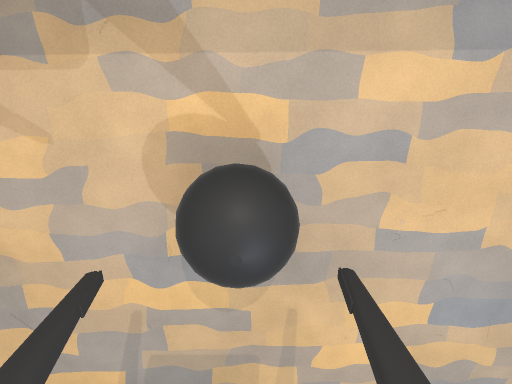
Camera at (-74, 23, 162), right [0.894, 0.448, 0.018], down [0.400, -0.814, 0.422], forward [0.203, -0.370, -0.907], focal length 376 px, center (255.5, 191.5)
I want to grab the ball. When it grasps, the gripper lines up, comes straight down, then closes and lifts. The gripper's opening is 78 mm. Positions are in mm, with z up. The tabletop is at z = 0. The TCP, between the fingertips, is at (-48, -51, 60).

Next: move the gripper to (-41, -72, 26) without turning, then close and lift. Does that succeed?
No.

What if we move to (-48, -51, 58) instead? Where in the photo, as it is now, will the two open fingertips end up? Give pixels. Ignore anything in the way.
(105, 271) and (336, 268)

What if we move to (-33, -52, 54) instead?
(148, 281) and (366, 278)

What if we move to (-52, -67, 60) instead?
(77, 305) and (303, 302)

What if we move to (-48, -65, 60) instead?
(92, 306) and (317, 303)
